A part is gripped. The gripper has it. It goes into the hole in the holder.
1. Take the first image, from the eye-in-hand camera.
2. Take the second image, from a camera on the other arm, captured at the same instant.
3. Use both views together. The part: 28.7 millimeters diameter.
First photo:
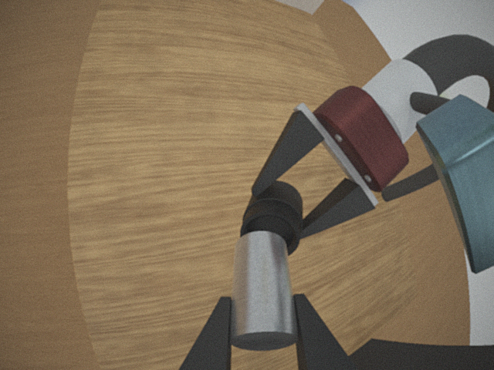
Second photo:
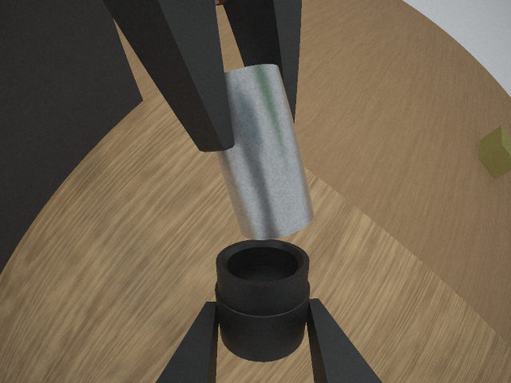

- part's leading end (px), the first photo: (260,249)
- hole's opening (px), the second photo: (262,258)
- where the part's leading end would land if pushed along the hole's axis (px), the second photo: (275,259)
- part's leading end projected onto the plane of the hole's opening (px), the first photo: (264,231)
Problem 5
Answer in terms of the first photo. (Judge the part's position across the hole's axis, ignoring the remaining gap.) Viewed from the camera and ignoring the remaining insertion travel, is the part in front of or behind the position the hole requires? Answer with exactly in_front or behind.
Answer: in_front
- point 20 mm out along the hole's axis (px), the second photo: (262,211)
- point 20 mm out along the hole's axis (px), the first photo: (264,259)
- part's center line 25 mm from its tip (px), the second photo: (259,156)
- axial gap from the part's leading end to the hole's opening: 16.8 mm
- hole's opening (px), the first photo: (269,237)
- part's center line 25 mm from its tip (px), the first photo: (262,287)
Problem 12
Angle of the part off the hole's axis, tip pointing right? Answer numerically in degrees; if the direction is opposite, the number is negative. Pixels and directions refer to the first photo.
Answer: -12.5
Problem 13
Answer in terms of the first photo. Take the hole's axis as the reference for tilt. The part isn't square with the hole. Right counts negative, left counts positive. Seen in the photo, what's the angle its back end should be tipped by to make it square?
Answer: 12.5°
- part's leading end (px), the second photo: (276,220)
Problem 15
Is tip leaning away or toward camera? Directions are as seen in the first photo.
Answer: toward
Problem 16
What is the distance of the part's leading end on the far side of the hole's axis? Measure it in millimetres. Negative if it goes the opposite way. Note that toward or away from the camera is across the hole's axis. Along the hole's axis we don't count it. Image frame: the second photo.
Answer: -0.3
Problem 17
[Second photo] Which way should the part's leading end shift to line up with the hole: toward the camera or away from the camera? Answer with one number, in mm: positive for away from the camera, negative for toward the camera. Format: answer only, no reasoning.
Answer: 0.3
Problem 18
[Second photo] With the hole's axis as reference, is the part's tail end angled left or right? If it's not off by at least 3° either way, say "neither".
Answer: left
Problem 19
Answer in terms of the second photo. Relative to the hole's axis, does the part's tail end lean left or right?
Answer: left
